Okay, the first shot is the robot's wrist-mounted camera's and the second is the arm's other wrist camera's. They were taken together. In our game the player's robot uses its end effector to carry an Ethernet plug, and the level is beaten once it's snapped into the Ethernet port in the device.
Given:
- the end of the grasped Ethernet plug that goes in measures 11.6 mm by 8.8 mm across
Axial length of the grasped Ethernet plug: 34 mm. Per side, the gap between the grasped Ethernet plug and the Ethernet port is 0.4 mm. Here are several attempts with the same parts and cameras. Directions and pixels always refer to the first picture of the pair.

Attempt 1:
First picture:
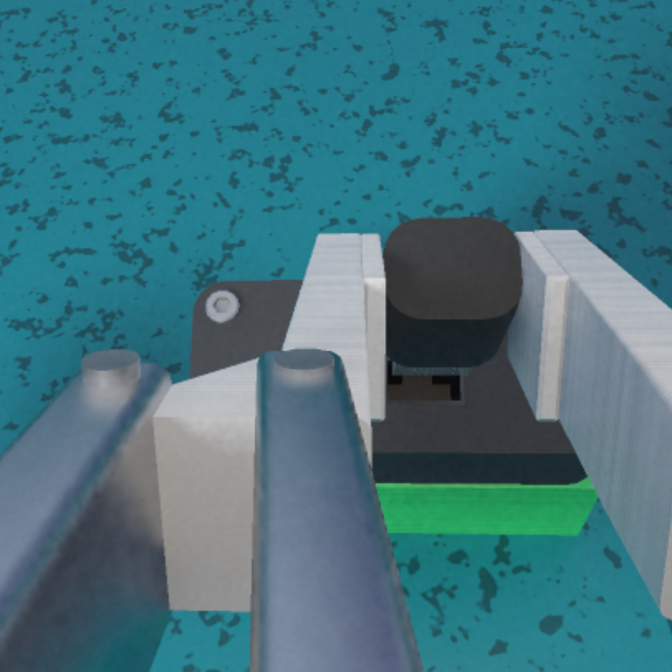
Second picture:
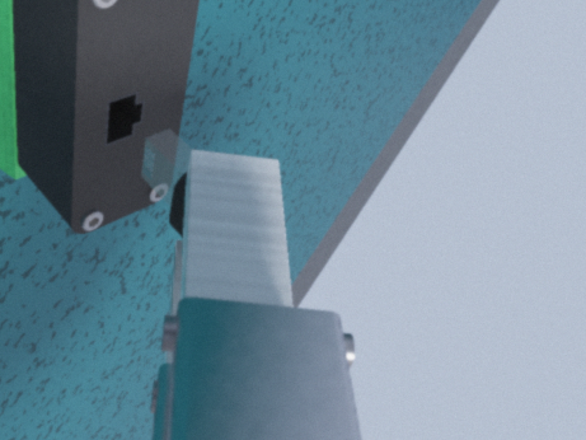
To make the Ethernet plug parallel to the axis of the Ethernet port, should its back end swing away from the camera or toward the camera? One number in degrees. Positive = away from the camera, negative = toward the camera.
0

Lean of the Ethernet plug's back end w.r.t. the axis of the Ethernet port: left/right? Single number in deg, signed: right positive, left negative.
0

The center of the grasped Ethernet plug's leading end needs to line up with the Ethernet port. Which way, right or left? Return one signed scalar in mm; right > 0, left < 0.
0.0

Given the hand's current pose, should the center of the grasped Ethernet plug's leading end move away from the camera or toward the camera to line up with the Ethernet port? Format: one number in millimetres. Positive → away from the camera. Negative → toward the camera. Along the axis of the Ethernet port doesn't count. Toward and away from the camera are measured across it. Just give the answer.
0.0
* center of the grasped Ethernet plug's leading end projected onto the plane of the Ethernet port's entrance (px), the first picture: [423, 380]

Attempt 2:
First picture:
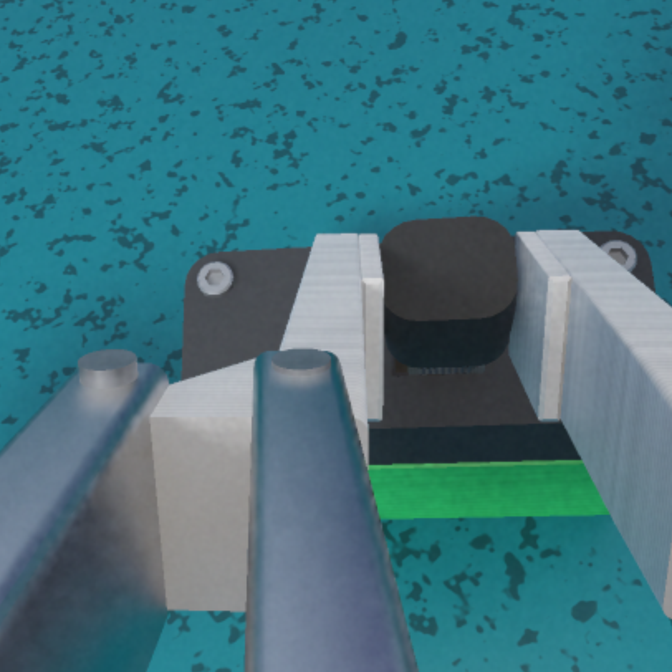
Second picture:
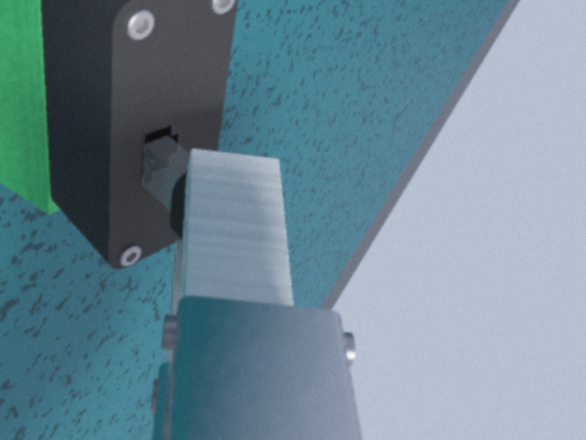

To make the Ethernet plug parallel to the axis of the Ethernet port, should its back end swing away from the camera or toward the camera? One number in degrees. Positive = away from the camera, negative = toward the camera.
1

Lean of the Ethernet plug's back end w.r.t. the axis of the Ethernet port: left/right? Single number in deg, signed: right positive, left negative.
-3

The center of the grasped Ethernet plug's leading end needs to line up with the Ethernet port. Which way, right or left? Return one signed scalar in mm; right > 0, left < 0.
-1.9

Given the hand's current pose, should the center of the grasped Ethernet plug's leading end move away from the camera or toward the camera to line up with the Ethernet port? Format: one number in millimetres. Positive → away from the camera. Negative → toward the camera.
0.8
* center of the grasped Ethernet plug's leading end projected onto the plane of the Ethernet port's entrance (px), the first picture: [445, 355]
